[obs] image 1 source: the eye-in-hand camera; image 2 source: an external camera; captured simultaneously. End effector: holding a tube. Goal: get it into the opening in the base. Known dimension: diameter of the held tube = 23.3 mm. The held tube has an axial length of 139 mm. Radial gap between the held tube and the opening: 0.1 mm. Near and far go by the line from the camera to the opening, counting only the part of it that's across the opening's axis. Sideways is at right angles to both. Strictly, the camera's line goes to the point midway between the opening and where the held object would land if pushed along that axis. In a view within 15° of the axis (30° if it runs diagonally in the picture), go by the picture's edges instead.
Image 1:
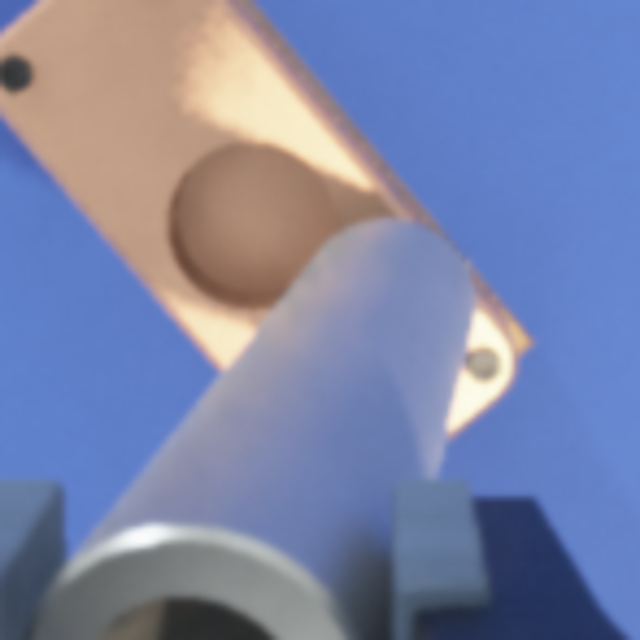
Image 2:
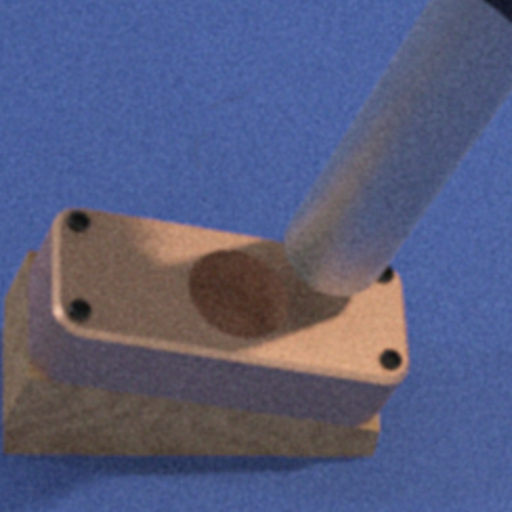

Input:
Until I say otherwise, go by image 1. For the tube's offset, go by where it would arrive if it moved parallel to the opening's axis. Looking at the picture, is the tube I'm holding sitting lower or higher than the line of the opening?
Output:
lower
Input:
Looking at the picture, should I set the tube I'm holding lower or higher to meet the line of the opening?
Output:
higher
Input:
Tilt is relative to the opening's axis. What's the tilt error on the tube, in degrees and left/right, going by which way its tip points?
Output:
5.5° right
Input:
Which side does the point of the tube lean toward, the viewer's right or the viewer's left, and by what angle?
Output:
The viewer's right, 5.5°
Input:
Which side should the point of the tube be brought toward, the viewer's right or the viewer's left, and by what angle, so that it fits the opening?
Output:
The viewer's left, 5.5°
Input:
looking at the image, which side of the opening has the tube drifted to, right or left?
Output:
right
